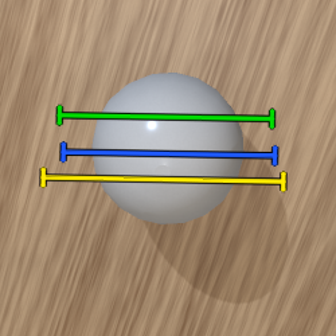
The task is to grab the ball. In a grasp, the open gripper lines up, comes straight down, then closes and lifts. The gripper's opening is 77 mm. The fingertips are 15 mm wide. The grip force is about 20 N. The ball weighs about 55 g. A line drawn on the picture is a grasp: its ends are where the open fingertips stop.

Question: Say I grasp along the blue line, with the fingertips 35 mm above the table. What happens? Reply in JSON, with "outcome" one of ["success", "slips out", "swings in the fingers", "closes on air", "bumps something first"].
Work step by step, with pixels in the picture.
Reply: Open fingertips: (63, 152) and (274, 155)
Way in: clear.
The fingers overlap it by 22 mm from their tips.
Width at the pads: 53 mm
Once gripped, the pads press on it about 10° from head-on.
Weight: about 55 g
Center of mass: (168, 147), 1 mm horizontally from the middle of where it's gripped
The pads can hold that.
Answer: {"outcome": "success"}
